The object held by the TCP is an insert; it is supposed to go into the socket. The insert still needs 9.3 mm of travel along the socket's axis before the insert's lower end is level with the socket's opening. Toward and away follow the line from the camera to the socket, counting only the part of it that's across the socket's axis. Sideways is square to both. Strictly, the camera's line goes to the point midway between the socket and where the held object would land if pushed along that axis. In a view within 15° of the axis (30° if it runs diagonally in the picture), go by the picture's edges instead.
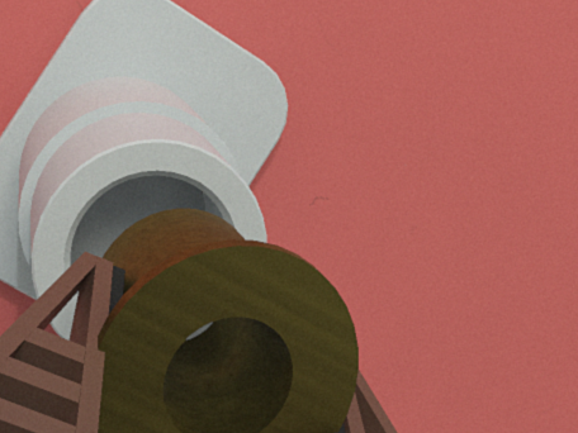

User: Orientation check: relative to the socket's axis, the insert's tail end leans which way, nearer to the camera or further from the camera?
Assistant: further
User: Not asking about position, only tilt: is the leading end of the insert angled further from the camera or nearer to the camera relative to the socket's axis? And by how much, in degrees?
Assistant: nearer, 4.3 degrees
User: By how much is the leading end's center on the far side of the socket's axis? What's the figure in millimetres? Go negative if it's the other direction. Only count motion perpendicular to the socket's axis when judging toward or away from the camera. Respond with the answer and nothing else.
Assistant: 2
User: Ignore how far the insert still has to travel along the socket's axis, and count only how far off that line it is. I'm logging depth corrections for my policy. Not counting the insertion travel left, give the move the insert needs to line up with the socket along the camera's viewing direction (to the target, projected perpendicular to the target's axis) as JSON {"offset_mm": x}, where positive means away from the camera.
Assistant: {"offset_mm": -2}
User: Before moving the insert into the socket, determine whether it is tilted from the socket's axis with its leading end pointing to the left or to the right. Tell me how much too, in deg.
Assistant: left, 3.3 degrees
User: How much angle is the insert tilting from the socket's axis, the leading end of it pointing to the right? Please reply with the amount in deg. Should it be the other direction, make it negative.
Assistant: -3.3
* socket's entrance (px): x=152, y=257
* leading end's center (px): x=175, y=290
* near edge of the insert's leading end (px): x=145, y=217
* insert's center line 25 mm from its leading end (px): x=227, y=379
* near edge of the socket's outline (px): x=121, y=184
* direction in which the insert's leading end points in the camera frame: [-0.27, -0.13, 0.95]
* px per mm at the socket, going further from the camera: 6.2
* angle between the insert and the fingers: 23.6 degrees
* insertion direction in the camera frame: [-0.19, -0.08, 0.98]
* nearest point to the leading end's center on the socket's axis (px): x=161, y=279
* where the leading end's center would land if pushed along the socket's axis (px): x=165, y=267
